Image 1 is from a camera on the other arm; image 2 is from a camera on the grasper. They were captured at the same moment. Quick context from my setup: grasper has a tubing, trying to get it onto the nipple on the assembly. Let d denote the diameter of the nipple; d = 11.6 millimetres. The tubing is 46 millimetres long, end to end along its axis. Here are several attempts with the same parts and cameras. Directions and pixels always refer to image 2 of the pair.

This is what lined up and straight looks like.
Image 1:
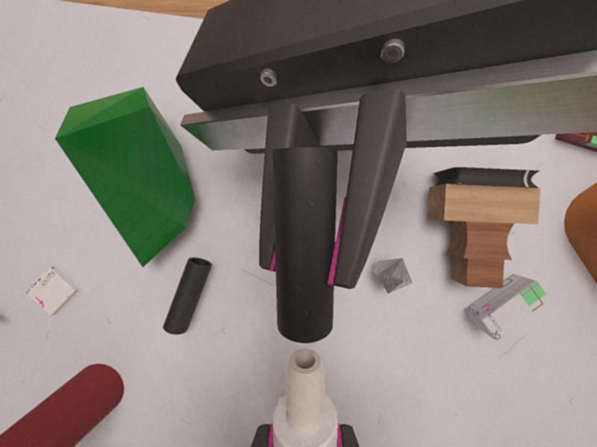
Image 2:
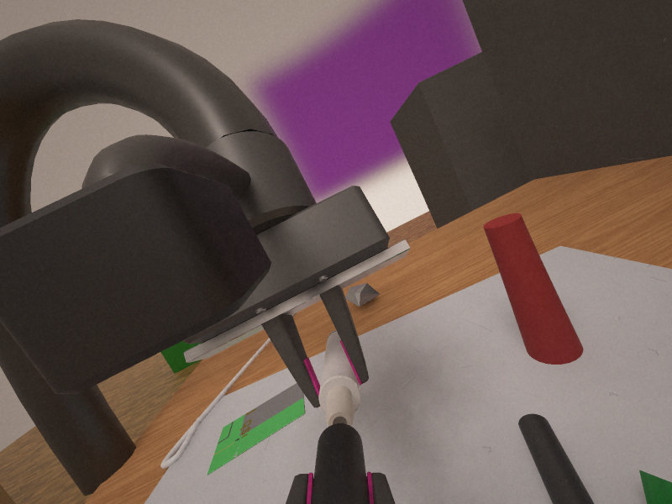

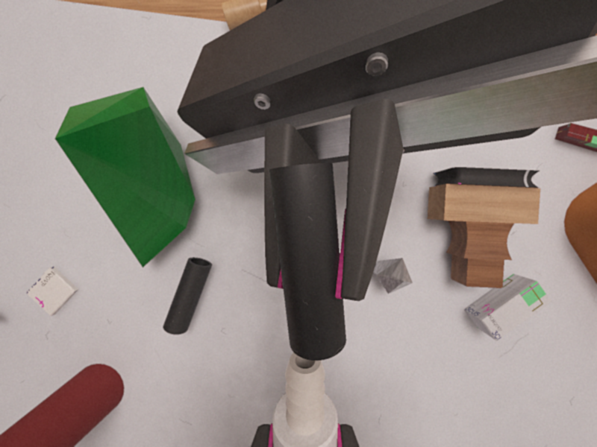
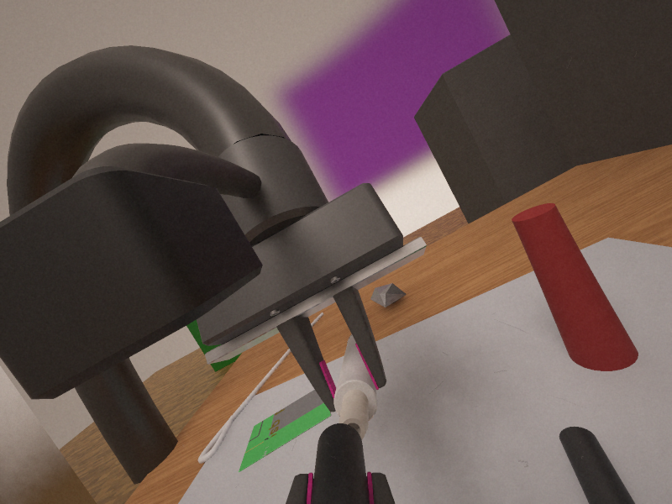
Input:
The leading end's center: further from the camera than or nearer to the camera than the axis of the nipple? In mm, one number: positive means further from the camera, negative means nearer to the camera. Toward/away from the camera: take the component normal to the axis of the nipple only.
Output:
1
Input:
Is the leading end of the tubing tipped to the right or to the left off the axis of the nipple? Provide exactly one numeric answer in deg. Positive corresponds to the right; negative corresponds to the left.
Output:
-6
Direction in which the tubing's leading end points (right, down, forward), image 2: [-0.01, 0.06, 1.00]
